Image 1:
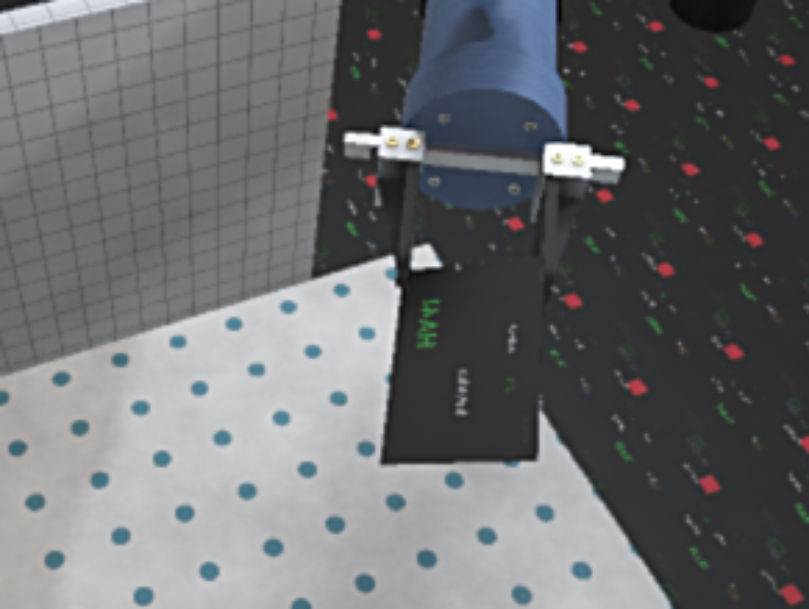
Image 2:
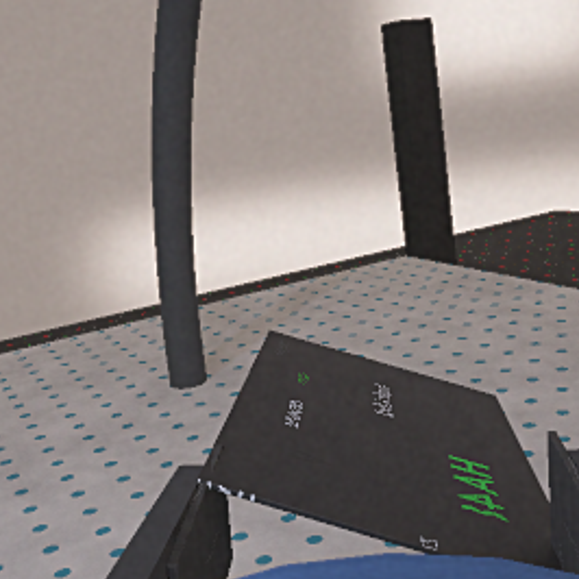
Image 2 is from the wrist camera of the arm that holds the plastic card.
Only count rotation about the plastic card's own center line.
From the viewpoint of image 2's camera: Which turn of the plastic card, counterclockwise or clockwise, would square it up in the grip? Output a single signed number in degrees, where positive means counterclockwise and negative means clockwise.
19
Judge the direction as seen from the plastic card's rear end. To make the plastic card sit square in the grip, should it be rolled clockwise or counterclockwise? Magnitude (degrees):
counterclockwise, 19°
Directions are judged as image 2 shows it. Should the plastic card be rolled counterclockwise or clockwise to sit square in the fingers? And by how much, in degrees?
counterclockwise, 19°
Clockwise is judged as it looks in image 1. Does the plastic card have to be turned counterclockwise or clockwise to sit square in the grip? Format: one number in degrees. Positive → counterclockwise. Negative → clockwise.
-19
